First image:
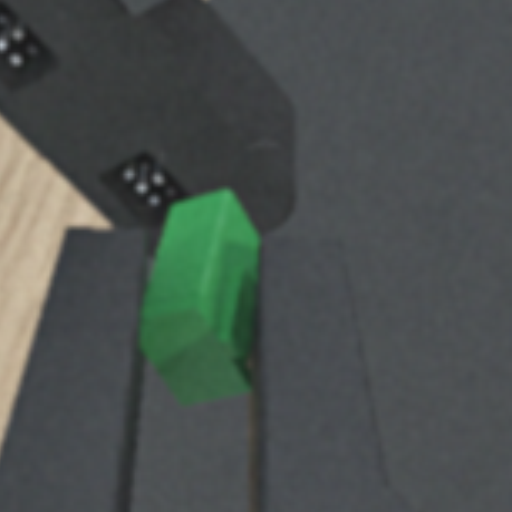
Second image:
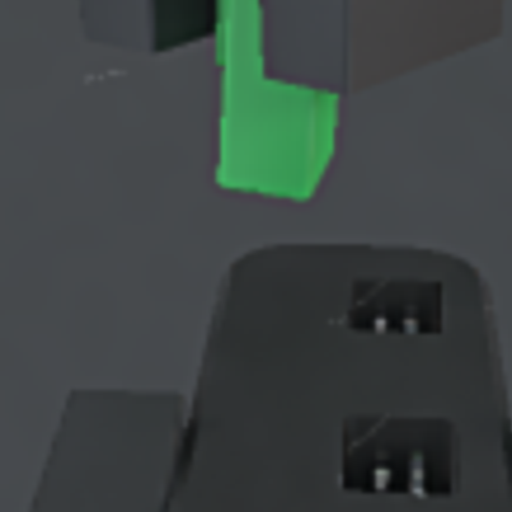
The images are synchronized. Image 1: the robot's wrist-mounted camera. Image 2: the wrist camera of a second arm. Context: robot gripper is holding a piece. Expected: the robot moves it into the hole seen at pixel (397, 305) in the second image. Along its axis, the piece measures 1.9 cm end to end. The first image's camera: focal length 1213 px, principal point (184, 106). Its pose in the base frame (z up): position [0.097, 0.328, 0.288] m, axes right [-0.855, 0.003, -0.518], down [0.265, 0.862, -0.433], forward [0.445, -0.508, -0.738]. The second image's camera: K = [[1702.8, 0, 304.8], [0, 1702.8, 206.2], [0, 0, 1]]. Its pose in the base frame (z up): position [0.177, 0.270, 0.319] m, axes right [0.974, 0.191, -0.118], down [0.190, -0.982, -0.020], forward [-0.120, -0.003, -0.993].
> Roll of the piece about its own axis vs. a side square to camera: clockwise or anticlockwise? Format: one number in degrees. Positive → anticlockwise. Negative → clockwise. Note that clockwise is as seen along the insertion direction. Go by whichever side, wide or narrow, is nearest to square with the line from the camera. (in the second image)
-11
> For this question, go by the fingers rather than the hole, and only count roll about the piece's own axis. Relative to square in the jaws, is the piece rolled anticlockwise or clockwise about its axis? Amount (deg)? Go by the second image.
Anticlockwise, 29°
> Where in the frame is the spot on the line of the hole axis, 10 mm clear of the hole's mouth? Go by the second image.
(402, 191)
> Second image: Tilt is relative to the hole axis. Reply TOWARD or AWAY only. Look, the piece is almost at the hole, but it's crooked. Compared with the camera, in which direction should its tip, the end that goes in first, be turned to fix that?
TOWARD
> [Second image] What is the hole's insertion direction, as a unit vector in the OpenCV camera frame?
[-0.02, 0.94, 0.34]
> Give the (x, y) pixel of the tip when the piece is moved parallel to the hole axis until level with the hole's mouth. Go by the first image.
(226, 166)
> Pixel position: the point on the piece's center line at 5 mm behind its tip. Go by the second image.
(280, 112)
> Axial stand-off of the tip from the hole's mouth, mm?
11 mm
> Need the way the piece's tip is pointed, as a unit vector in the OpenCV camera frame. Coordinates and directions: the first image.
[0.18, -0.56, 0.81]
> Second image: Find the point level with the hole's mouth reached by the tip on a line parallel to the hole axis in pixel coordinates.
(274, 291)
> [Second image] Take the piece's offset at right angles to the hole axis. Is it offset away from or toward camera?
Away
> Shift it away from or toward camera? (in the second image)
Toward
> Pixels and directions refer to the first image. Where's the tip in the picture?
(220, 230)
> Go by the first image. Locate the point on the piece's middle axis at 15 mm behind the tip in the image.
(197, 326)
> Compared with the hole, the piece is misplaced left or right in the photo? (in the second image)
Left
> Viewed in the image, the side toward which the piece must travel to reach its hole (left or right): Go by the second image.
Right
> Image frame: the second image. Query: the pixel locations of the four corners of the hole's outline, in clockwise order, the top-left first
(350, 278), (442, 281), (447, 334), (347, 330)
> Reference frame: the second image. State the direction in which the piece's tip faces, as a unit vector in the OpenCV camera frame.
[-0.07, 0.90, 0.44]
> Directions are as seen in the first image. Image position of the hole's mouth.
(148, 191)
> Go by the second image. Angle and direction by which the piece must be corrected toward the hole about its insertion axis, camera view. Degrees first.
9° counterclockwise
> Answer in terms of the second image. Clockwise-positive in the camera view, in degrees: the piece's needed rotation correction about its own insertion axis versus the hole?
-9°
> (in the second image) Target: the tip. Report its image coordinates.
(277, 169)
